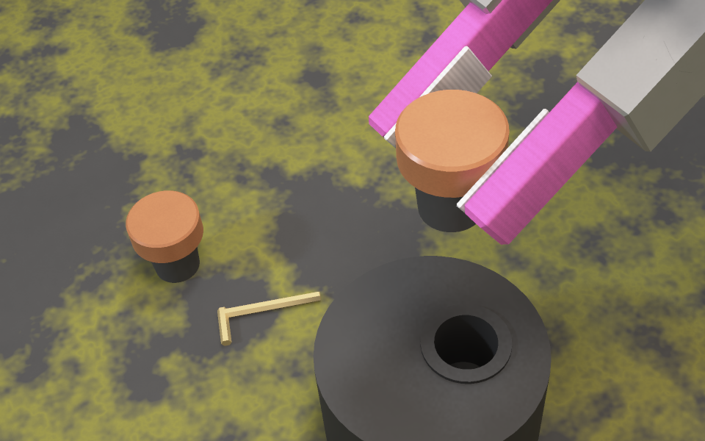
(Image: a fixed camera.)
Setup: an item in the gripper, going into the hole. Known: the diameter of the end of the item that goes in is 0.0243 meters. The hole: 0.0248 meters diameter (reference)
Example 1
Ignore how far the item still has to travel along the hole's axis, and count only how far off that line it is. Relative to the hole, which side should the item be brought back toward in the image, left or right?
Right
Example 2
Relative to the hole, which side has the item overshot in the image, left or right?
Left
